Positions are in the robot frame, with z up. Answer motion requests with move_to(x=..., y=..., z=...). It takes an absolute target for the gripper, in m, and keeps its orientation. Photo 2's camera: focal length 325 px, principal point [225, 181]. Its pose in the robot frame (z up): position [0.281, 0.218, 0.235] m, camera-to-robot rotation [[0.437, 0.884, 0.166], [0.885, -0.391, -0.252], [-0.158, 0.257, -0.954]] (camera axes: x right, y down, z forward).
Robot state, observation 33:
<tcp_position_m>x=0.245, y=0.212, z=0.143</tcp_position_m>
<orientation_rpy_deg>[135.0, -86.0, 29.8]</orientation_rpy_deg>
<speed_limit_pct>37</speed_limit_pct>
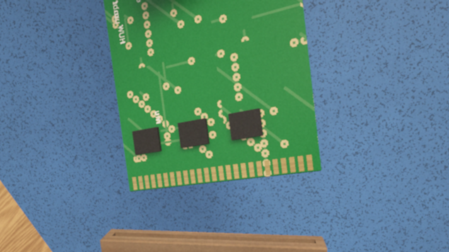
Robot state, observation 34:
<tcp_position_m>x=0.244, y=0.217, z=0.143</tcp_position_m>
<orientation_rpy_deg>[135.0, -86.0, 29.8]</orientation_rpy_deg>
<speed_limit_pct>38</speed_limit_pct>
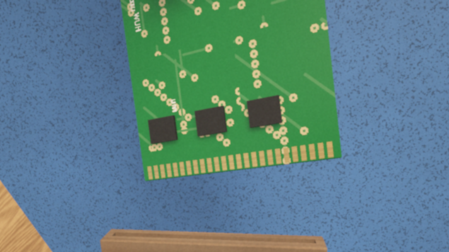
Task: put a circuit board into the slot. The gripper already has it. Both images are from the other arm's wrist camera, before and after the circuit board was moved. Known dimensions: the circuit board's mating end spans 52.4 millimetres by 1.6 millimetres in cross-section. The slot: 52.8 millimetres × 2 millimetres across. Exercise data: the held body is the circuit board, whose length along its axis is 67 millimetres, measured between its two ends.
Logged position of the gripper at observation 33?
x=0.245, y=0.212, z=0.143
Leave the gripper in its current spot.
move_to(x=0.244, y=0.217, z=0.143)
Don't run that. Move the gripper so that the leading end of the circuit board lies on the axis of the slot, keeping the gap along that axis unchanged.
move_to(x=0.242, y=0.212, z=0.148)
